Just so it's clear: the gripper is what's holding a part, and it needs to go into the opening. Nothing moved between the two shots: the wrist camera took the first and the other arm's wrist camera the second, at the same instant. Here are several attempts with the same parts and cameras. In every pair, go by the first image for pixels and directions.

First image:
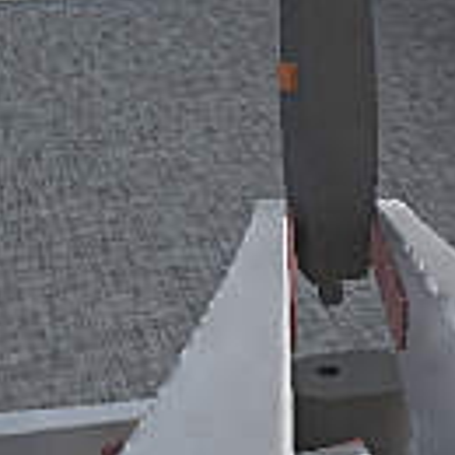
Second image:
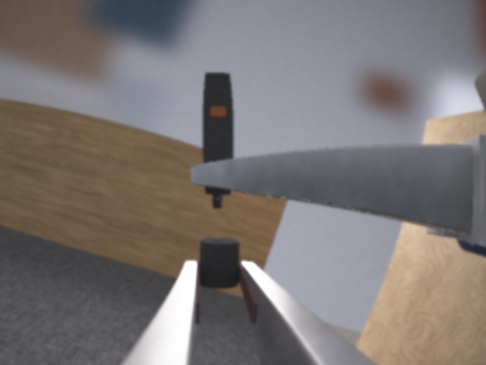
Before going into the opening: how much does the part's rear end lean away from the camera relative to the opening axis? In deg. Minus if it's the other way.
-1
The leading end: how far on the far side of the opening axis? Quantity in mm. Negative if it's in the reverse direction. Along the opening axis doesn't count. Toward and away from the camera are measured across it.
0.1
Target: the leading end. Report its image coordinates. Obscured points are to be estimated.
(331, 301)
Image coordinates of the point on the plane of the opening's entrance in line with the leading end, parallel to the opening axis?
(329, 370)
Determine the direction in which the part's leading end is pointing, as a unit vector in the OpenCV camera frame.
[0.04, 0.94, 0.34]

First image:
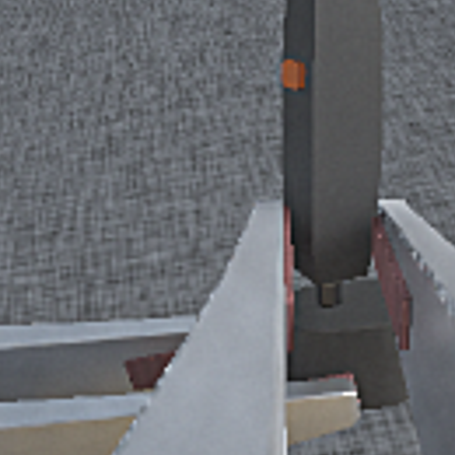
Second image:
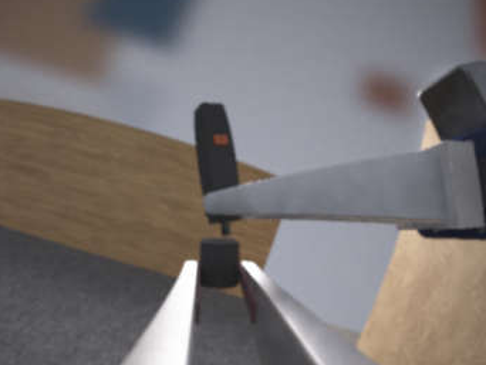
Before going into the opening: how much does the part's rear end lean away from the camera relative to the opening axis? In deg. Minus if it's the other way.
8
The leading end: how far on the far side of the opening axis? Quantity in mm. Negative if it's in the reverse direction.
-3.5
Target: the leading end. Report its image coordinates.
(328, 301)
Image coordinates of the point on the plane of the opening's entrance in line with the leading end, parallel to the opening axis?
(329, 313)
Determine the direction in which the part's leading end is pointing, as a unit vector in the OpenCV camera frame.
[0.01, 0.94, 0.33]

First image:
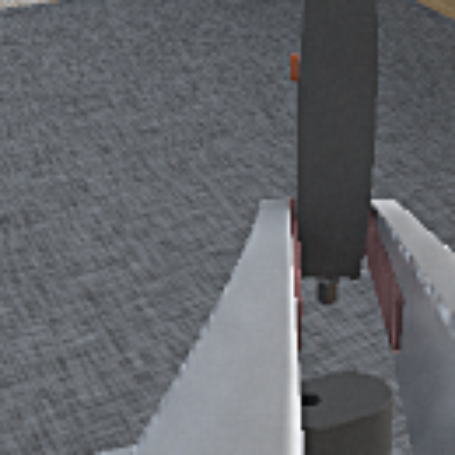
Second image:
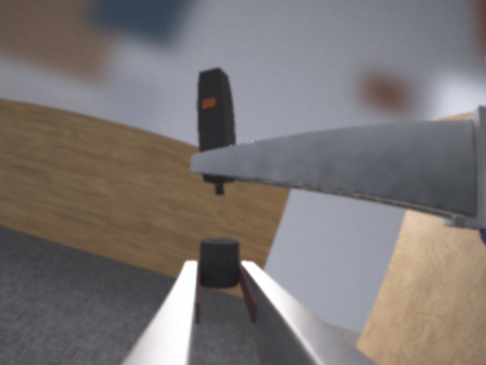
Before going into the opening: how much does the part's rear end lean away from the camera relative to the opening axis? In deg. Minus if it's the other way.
4
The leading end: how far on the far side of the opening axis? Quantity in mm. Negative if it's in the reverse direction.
0.5
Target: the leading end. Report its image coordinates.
(326, 300)
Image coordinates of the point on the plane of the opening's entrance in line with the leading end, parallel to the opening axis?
(326, 397)
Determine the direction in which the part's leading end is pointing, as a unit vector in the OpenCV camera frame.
[-0.02, 0.96, 0.27]

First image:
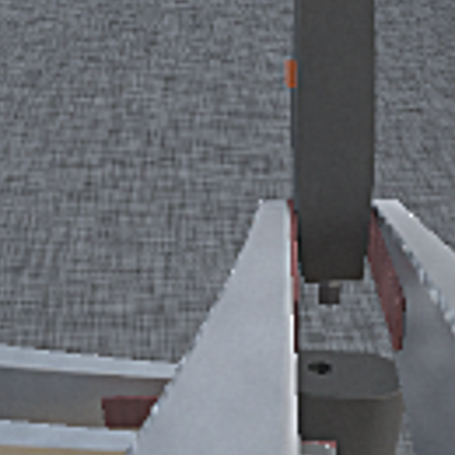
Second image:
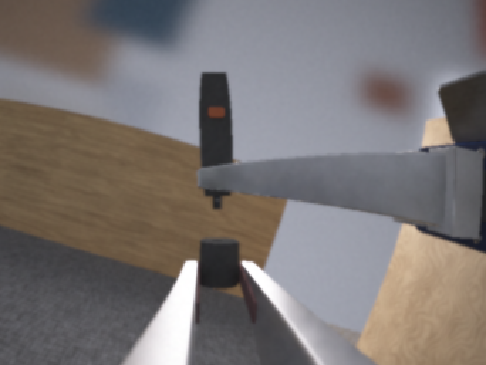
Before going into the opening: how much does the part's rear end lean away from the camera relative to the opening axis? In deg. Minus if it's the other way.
1
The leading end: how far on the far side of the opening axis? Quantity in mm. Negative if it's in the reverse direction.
0.0
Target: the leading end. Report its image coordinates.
(328, 301)
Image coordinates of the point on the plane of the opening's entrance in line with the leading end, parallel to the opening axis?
(321, 367)
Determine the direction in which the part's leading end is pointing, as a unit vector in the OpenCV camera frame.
[0.01, 0.94, 0.33]

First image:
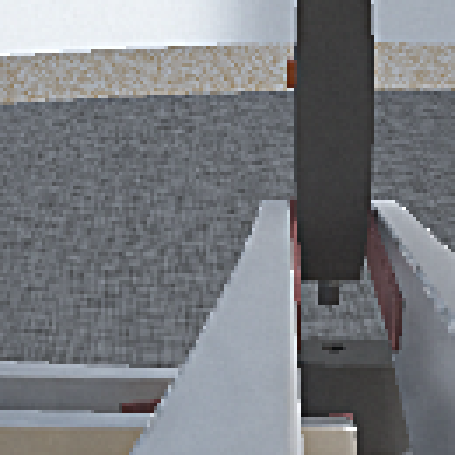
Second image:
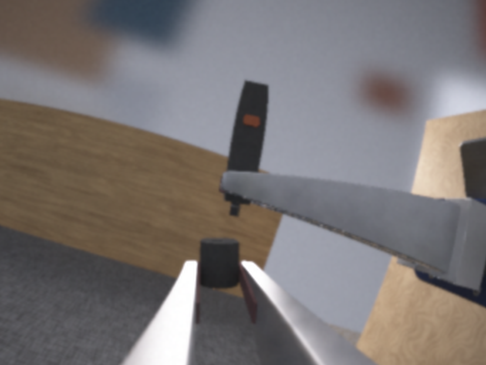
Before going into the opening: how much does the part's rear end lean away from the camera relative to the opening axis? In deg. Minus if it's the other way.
-9
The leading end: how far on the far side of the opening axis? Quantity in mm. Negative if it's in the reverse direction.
-6.0
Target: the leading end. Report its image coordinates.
(328, 301)
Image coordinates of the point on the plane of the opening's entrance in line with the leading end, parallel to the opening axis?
(328, 359)
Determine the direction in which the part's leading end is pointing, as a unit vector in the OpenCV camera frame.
[0.01, 0.94, 0.33]
